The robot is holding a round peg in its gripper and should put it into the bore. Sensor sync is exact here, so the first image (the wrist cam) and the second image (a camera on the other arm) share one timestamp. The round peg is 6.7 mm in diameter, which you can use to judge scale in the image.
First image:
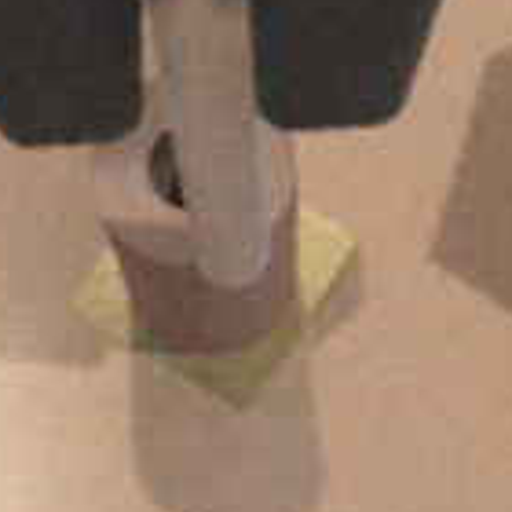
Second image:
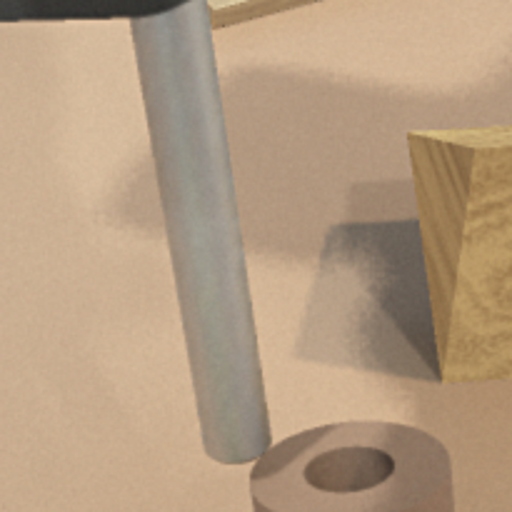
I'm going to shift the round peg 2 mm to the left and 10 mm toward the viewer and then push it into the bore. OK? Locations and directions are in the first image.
Not yet. That move goes the wrong way. Shift the round peg 2 mm to the left and 10 mm away from the viewer. Then slide it straight in.
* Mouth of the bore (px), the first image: (193, 165)
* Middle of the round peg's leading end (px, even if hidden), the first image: (233, 255)
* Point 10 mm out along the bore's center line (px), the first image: (184, 115)
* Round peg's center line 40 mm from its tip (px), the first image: (201, 22)
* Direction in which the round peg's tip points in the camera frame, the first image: [0.08, 0.13, 0.99]
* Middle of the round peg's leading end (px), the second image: (239, 451)
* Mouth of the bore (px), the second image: (348, 468)
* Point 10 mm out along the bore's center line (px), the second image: (337, 376)
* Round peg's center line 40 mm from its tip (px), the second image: (173, 43)
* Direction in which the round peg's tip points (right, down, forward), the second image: [0.15, 0.88, 0.44]
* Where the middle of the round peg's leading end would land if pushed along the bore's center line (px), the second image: (242, 472)
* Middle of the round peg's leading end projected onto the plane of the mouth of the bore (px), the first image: (234, 264)
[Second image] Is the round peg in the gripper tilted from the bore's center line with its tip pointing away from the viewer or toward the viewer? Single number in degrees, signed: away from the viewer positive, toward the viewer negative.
0
